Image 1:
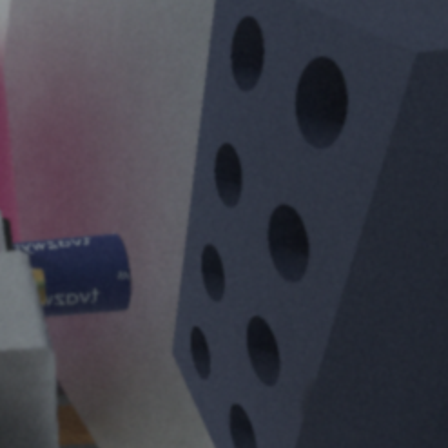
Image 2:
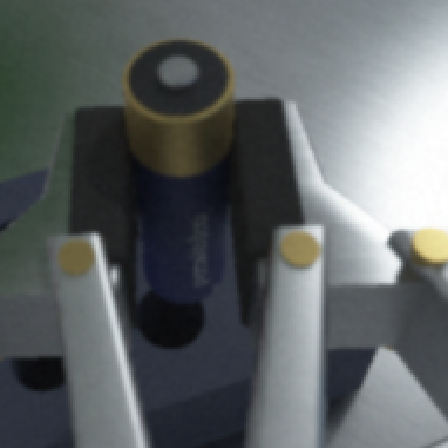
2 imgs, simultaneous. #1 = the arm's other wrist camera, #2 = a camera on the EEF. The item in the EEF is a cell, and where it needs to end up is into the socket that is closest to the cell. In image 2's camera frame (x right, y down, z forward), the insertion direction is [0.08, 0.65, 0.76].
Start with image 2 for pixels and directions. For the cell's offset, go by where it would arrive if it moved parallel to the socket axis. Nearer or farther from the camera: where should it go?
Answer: farther

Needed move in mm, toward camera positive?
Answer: -5.3 mm

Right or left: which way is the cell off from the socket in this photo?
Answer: It's off to the right.

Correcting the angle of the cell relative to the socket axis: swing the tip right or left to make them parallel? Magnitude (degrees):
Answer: 0°

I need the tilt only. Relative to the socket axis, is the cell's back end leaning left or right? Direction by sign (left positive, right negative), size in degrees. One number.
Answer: 0
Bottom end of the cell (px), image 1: [121, 271]
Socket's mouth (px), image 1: [287, 243]
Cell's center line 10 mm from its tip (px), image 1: [66, 276]
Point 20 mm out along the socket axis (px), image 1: [175, 253]
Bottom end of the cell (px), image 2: [183, 266]
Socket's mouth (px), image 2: [170, 315]
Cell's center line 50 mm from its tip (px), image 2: [178, 76]
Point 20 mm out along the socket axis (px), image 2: [167, 270]
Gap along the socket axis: 31.4 mm
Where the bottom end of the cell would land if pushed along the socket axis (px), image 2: [185, 339]
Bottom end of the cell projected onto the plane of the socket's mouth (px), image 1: [304, 255]
